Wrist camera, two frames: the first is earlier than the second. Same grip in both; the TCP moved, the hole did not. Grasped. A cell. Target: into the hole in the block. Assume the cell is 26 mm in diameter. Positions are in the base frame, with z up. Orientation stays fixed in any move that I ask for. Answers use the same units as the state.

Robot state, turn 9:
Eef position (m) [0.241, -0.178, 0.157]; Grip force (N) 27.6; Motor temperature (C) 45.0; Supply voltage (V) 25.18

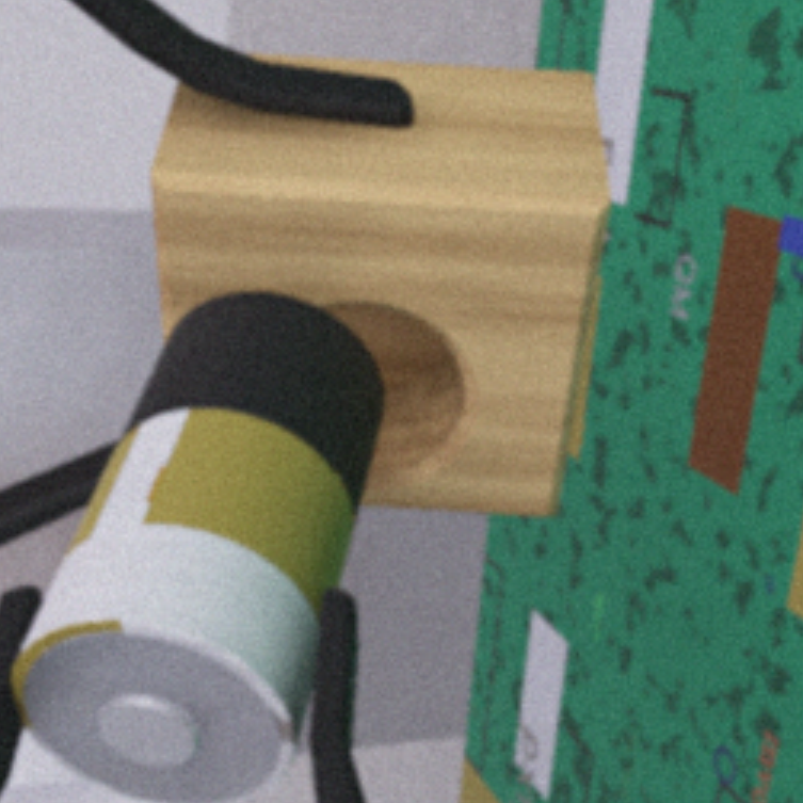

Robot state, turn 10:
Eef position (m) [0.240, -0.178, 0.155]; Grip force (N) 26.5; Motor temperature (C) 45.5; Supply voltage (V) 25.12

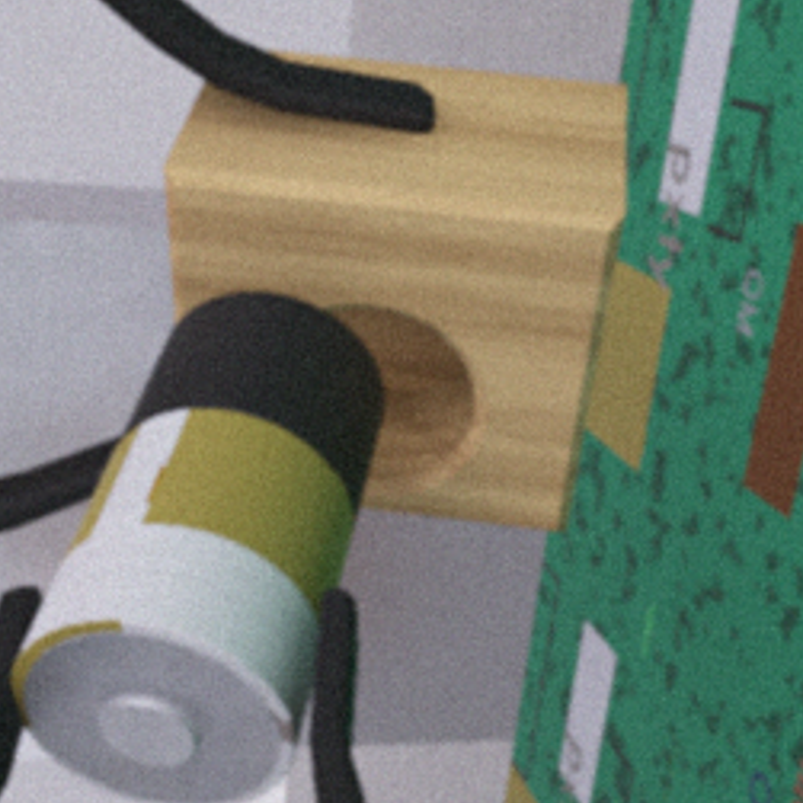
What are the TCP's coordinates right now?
[0.240, -0.178, 0.155]

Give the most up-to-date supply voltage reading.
25.12 V
